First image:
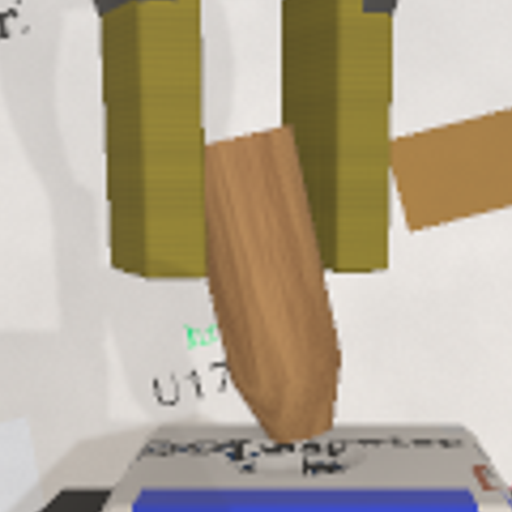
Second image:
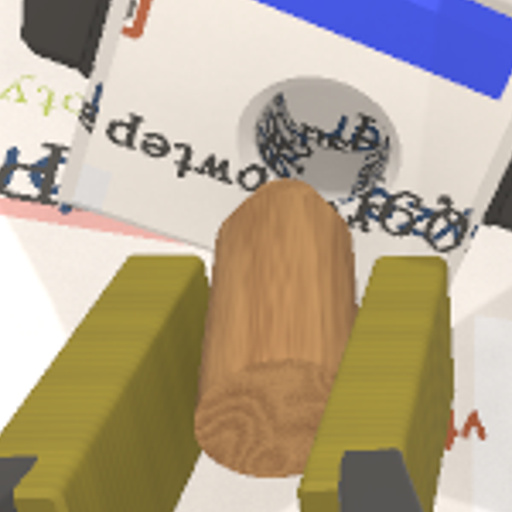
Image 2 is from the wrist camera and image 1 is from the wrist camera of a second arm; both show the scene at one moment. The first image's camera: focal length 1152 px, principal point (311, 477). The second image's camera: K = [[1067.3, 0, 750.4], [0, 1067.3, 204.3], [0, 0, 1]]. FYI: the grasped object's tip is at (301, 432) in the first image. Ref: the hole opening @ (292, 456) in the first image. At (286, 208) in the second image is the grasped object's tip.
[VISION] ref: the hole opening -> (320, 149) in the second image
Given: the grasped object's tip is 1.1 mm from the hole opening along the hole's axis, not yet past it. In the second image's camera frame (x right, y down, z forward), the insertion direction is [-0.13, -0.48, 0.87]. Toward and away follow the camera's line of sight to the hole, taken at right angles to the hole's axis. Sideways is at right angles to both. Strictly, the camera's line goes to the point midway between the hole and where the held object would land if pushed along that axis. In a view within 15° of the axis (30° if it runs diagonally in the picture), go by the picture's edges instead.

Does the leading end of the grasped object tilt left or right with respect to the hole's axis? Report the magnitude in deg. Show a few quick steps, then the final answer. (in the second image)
Leading end at (286, 208)
30 mm back along its center line: (283, 363)
If it were straight, that would be at (210, 355)
The difference has a component of 68.8 px right
At about 10.71 px/mm, that's 68.8 / 10.71 = 6.4 mm
Its tail end leans asin(6.4 / 30) = 12° that way, so its leading end points left
=> left, 12 deg
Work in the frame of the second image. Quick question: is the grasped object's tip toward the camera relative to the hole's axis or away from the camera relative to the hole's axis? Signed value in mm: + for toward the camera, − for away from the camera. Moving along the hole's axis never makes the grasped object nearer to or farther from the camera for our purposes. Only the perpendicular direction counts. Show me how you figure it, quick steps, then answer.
The second image: leading end at (286, 208), hole at (320, 149)
The first image: leading end at (301, 432), hole at (292, 456)
Let g be the gap along the axis, d the offset away from the second image's camera, and s the offset to the right in the second image
s ≈ -0.3 mm
In the second image it looks 8.2 mm out along the axis: 0.49 g + 0.87 d = 8.2
In the first image it looks 3.2 mm out along the axis: 0.97 g + 0.24 d + 0.02 s = 3.2
Solving: g = 1.1 mm, d = 8.8 mm
=> -8.8
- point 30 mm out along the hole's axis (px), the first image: (291, 211)
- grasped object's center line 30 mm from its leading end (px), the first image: (248, 206)
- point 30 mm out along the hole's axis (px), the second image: (250, 284)
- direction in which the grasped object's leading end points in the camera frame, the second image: [-0.33, -0.52, 0.79]
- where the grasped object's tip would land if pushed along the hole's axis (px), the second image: (288, 203)
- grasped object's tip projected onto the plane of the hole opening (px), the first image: (301, 440)
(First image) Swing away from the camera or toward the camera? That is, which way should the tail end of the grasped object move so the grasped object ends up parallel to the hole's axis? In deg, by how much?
away, 2 deg
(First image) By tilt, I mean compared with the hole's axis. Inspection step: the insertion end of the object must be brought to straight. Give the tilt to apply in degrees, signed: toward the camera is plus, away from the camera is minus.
2°
